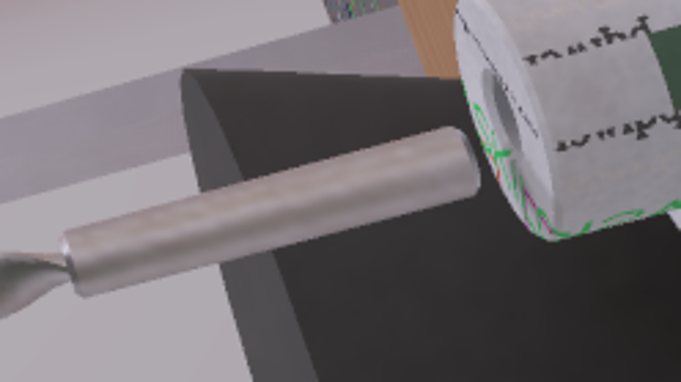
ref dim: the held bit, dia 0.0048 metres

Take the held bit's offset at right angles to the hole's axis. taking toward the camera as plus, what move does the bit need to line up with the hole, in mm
+1.7 mm
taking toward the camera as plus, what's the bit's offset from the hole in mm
-1.7 mm
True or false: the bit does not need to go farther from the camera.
True
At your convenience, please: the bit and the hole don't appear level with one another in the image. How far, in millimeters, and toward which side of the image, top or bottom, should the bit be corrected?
Toward the top, 2.1 mm
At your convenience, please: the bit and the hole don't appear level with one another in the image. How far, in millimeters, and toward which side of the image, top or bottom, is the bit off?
Toward the bottom, 2.1 mm
